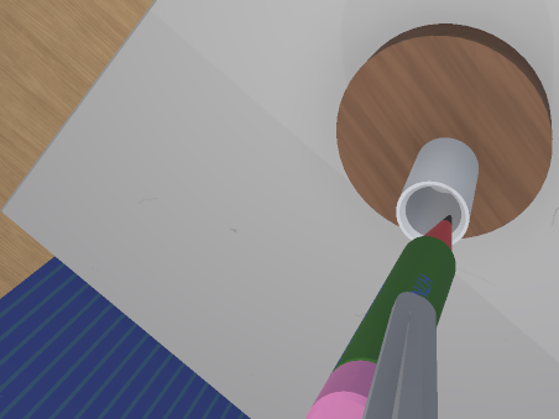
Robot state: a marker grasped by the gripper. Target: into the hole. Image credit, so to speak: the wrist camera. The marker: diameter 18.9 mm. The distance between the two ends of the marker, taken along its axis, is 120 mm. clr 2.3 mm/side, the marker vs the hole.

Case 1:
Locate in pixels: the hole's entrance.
(432, 215)
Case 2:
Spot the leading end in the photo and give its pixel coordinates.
(449, 217)
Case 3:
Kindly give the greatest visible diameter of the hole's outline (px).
57
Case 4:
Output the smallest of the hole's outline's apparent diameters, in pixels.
50
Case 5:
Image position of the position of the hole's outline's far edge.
(425, 239)
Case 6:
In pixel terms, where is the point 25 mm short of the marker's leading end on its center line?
(437, 243)
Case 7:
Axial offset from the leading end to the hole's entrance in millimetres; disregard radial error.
2.2 mm
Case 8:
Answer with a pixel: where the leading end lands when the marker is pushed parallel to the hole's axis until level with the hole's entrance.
(450, 214)
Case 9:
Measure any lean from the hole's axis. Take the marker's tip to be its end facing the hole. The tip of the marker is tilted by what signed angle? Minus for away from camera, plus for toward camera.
-11.1°
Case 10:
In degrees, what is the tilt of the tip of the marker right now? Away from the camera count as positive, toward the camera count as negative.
+11.1°
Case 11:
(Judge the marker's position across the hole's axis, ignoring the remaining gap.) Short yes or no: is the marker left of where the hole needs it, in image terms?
No
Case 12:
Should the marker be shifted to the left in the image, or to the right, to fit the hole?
It should be shifted to the left.
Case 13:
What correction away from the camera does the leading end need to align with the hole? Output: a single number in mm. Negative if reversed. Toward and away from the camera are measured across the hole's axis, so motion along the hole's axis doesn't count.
2.9
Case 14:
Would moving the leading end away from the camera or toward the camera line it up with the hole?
away
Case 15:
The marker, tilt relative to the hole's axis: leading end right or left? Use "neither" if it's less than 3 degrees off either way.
right
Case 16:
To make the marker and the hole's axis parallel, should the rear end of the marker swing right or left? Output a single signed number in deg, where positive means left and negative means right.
-4.5
